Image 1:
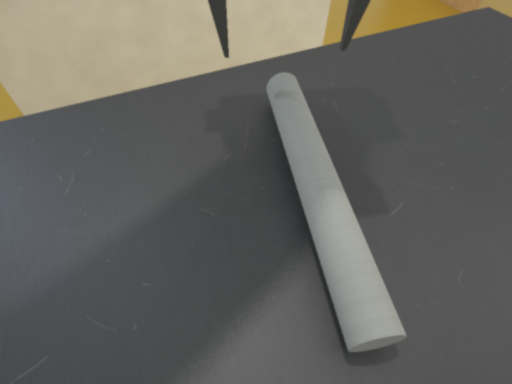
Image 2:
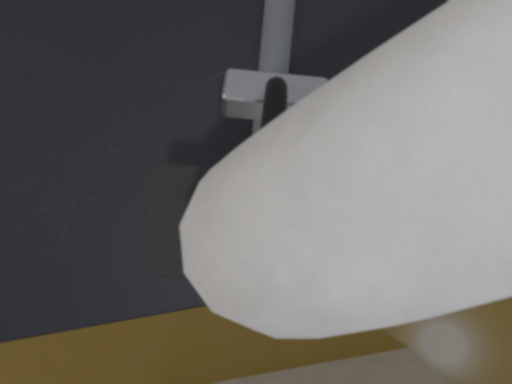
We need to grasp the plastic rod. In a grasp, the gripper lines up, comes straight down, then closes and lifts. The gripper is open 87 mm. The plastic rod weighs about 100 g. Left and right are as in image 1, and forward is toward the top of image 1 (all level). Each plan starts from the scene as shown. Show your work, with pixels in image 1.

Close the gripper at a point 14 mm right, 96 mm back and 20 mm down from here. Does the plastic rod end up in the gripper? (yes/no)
Open fingertips: [245, 169] and [379, 156]
Their height above the table: 24 mm
Way in: clear.
The fingers overlap it by 3 mm from their tips.
They meet a corner or a slope.
That's too steep for friction to hold.
Answer: no

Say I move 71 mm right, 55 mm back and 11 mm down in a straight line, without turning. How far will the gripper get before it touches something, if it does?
Path of the gripper's tip: [285, 53] to [391, 111]
Height above the table: 44 mm to 33 mm
Nothing is in the way.
Answer: All the way

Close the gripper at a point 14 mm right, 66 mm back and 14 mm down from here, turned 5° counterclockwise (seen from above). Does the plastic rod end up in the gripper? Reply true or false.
Open fingertips: [247, 133] and [369, 115]
Their height above the table: 30 mm
Way in: clear.
Between the pads: nothing. They close 3 mm short of it.
Answer: false

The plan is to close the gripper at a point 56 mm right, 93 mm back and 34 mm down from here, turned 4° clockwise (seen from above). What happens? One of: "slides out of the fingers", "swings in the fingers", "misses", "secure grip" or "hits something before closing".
Open fingertips: [308, 177] and [434, 170]
Their height above the table: 10 mm
Way in: a finger hits the plastic rod at [311, 159].
Answer: hits something before closing

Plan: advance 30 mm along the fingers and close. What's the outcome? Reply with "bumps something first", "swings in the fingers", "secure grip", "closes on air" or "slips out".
Open fingertips: [230, 91] and [332, 84]
Their height above the table: 14 mm
Way in: clear.
The fingers overlap it by 13 mm from their tips.
Width at the pads: 26 mm
Once gripped, the pads press on it about 5° from head-on.
Weight: about 100 g
Center of mass: [315, 176], 101 mm horizontally from the middle of where it's gripped
The pads can hold that.
Answer: secure grip
